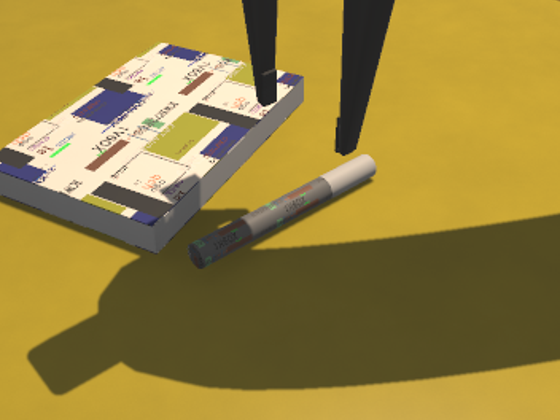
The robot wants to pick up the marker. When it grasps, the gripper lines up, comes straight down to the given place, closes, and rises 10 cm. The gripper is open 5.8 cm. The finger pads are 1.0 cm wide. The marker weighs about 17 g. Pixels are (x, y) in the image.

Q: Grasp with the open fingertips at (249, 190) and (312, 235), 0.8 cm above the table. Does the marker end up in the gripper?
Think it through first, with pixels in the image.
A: Way in: clear.
The fingers overlap it by 0.8 cm from their tips.
Width at the pads: 1.5 cm
Once gripped, the pads press on it about 5° from head-on.
Weight: about 17 g
Center of mass: (288, 207), 0.7 cm horizontally from the middle of where it's gripped
The pads can hold that.
Answer: Yes.
